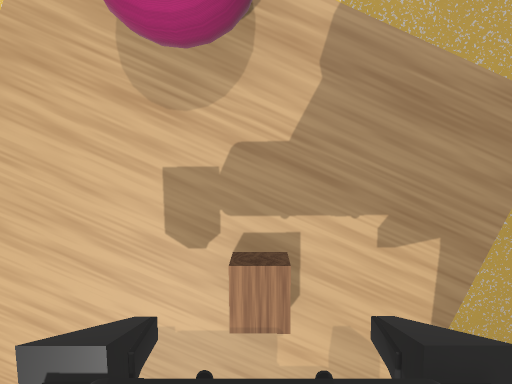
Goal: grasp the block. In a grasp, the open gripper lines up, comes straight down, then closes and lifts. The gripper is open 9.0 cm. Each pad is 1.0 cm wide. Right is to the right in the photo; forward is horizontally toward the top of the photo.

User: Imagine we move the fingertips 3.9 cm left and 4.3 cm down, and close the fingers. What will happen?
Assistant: A finger hits the block on the way in.
